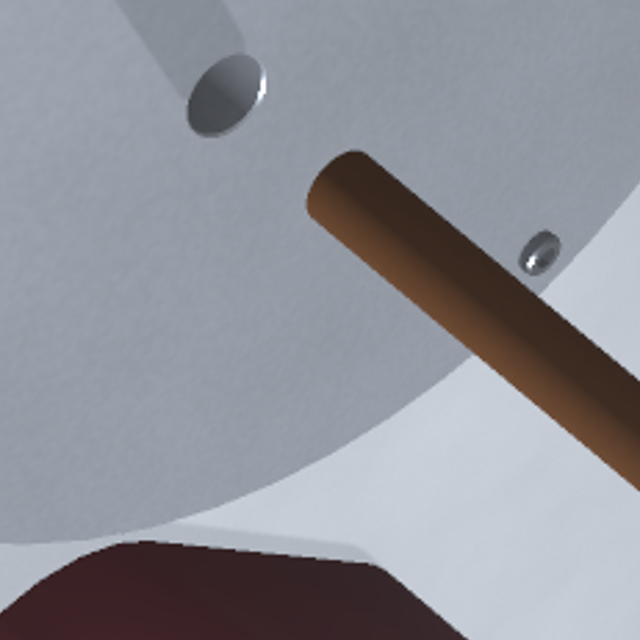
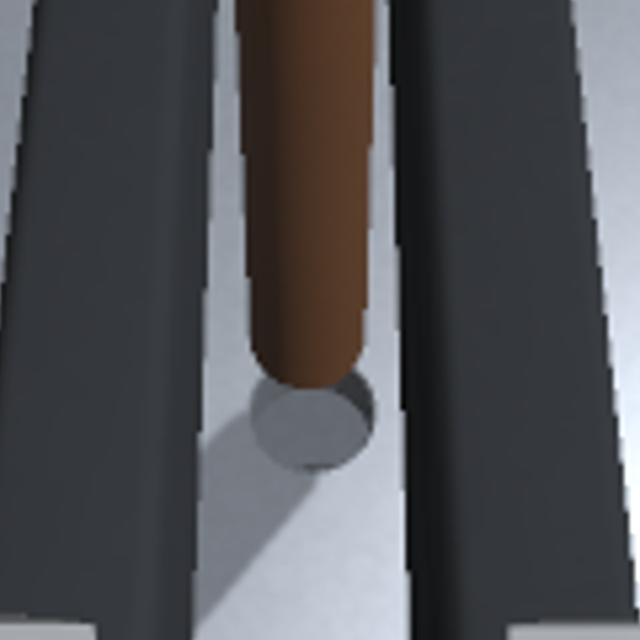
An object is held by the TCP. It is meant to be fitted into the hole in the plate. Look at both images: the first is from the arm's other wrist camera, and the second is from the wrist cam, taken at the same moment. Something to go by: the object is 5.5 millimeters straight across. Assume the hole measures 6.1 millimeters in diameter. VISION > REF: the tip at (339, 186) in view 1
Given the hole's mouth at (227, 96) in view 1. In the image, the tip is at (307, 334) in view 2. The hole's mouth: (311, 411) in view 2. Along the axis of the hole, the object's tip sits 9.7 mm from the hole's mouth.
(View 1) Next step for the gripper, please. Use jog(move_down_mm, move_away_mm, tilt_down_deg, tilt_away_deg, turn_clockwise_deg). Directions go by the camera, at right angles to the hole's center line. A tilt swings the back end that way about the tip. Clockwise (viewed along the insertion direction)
jog(0.2, 0.1, 0, 0, 0)
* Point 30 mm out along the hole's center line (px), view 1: (574, 385)
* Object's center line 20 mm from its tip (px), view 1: (572, 379)
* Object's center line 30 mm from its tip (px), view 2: (305, 35)
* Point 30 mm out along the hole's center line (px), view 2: (313, 142)
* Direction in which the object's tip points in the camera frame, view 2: [0.01, 0.58, 0.82]
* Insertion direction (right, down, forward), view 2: [0.01, 0.58, 0.82]
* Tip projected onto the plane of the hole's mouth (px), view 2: (307, 411)
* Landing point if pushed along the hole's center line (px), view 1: (228, 93)
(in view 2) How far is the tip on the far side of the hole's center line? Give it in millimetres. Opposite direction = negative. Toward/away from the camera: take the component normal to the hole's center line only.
0.0
